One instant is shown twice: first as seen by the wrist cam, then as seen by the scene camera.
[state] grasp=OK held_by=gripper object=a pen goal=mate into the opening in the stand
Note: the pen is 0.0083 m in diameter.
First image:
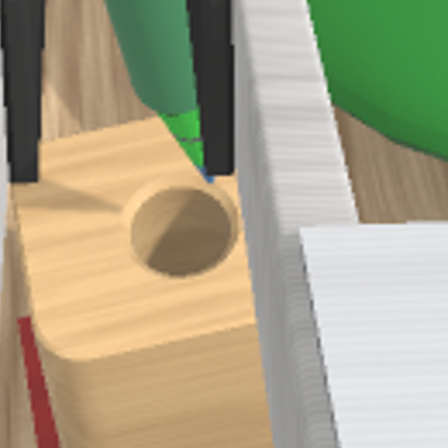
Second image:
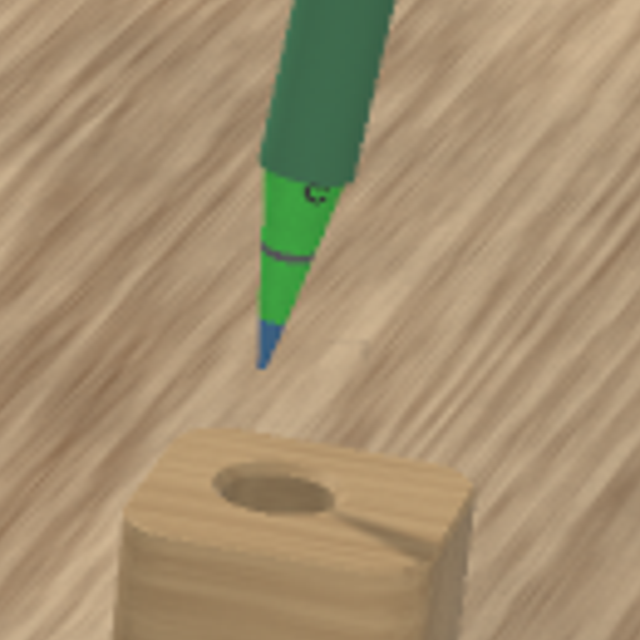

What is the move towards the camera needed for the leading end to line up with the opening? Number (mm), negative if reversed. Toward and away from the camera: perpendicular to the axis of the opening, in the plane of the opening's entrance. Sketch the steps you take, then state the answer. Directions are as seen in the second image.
The second image: leading end at (261, 367), opening at (280, 487)
The first image: leading end at (210, 179), opening at (179, 225)
Let g be the gap along the axis, d the offset away from the second image's camera, and s the offset to the right in the second image
s ≈ -2.6 mm
In the second image it looks 10.2 mm out along the axis: 0.92 g + 0.39 d = 10.2
In the first image it looks 3.7 mm out along the axis: 0.55 g - 0.79 d - 0.25 s = 3.7
Solving: g = 9.8 mm, d = 3.0 mm
Final answer: +3.0

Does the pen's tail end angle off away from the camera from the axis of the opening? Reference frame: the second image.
Yes

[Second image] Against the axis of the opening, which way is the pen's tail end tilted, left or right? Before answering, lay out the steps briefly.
Leading end at (261, 367)
30 mm back along its center line: (336, 37)
If it were straight, that would be at (294, 36)
The difference has a component of 41.2 px right
At about 12.02 px/mm, that's 41.2 / 12.02 = 3.4 mm
Its tail end leans asin(3.4 / 30) = 7° that way, so its leading end points left
Final answer: Right
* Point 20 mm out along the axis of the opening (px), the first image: (162, 98)
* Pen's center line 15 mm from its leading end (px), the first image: (184, 92)
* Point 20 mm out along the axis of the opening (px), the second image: (302, 271)
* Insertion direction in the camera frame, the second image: [-0.03, 0.89, 0.45]
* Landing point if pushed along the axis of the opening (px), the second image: (251, 471)
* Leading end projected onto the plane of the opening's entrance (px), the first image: (216, 239)
